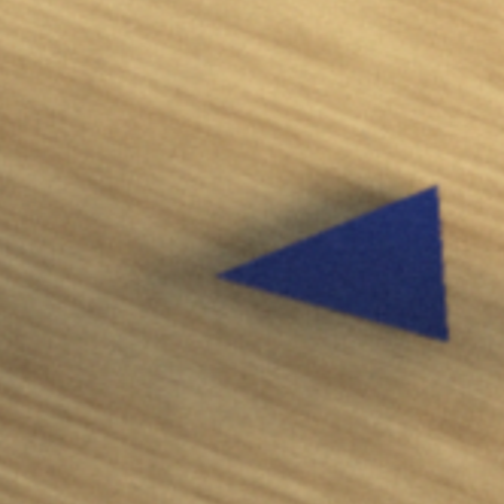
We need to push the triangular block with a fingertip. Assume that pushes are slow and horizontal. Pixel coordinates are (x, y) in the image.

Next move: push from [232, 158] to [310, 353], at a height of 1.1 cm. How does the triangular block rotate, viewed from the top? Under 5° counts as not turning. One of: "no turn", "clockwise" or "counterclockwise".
counterclockwise
